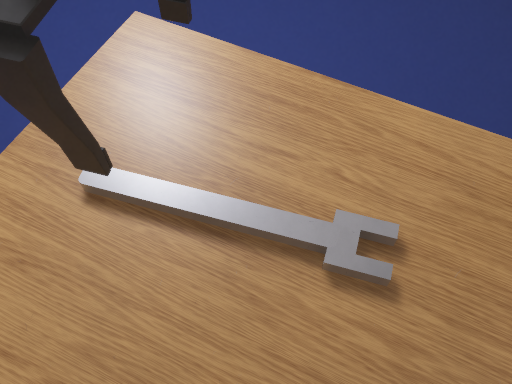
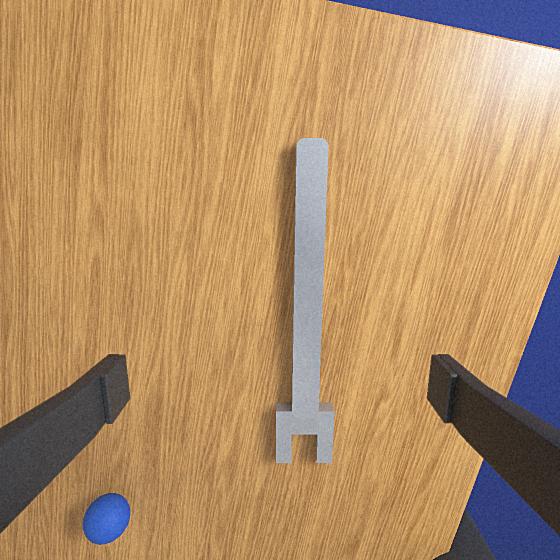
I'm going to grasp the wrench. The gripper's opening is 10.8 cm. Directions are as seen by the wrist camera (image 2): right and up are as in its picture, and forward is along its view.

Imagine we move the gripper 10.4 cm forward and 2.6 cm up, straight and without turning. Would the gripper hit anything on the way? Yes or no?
No

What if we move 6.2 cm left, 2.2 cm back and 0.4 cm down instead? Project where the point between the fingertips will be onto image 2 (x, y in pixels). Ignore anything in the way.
(71, 409)

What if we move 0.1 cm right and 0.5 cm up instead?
(281, 363)
